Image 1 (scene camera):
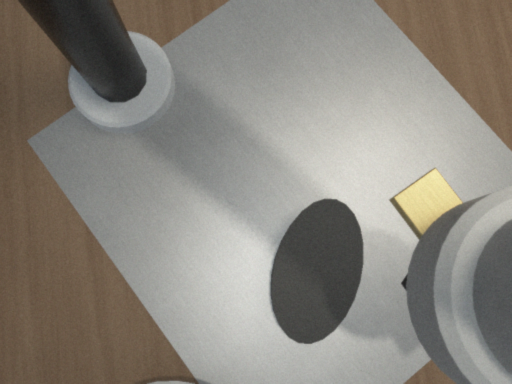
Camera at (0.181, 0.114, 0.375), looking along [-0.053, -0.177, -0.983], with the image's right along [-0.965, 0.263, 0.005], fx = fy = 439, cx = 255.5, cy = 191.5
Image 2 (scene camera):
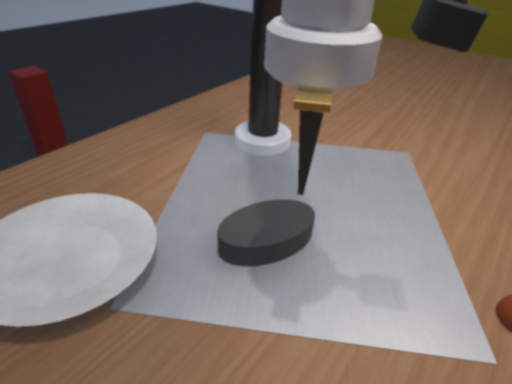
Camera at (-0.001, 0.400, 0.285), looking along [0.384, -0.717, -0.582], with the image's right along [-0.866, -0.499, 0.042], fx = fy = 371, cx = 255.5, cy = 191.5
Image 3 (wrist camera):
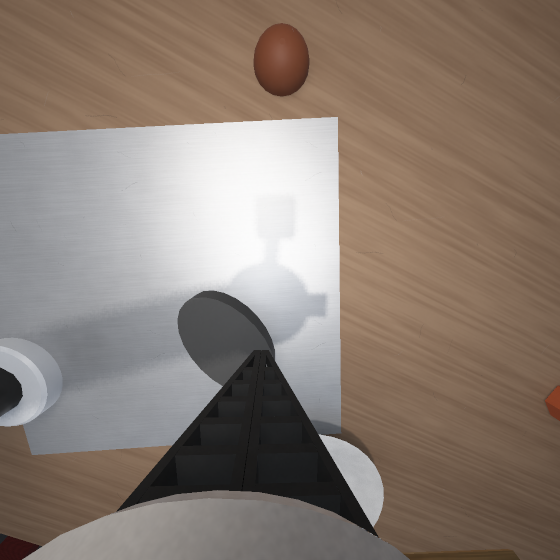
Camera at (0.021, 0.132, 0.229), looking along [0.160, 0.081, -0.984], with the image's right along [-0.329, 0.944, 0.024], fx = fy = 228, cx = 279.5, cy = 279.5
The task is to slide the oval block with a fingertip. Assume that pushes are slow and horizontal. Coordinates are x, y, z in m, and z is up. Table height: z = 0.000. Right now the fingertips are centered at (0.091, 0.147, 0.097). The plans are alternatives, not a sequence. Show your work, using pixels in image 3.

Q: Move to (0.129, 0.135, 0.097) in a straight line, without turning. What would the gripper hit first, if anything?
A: Path of the gripper's tip: (261, 353) to (225, 400)
Height above the table: 0.097 m to 0.097 m
Nothing is in the way.
Answer: Nothing

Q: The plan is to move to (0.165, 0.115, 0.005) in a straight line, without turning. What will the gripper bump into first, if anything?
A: Path of the gripper's tip: (261, 353) to (215, 363)
Height above the table: 0.097 m to 0.005 m
After 0.092 m, a finger hits the oval block at (222, 364).
Answer: The oval block
